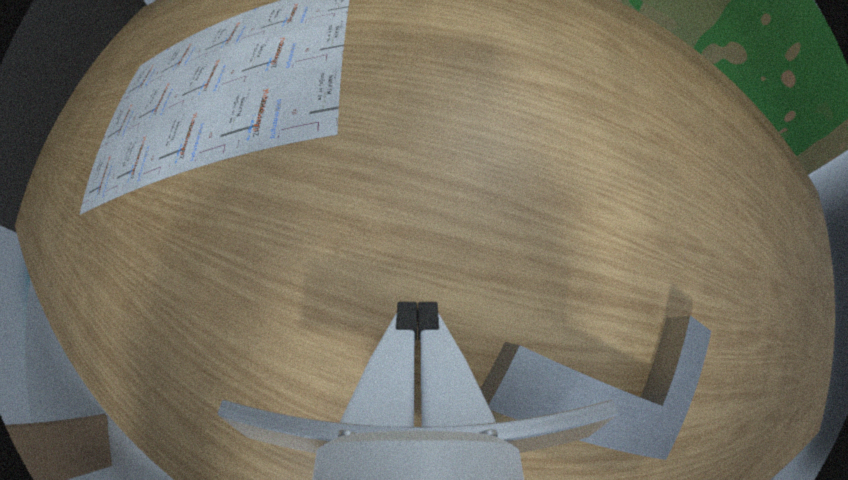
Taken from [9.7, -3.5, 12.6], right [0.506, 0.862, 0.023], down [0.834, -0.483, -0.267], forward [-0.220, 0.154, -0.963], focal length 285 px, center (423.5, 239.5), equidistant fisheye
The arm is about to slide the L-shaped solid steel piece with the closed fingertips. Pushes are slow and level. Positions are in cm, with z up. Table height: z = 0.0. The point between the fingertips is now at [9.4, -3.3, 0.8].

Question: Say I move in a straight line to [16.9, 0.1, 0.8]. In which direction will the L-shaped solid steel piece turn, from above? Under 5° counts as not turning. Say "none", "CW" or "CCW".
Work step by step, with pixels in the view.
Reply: The push goes from [417, 307] to [565, 404].
In the view, it goes mostly right.
The center of mass is at [627, 398].
The push's line passes below the center of mass.
Pushing right, below the center of mass, turns it counterclockwise.
Answer: CCW

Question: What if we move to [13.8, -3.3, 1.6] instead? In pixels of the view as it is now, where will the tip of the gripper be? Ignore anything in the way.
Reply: [475, 401]

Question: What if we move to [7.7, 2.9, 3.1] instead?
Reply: [531, 182]
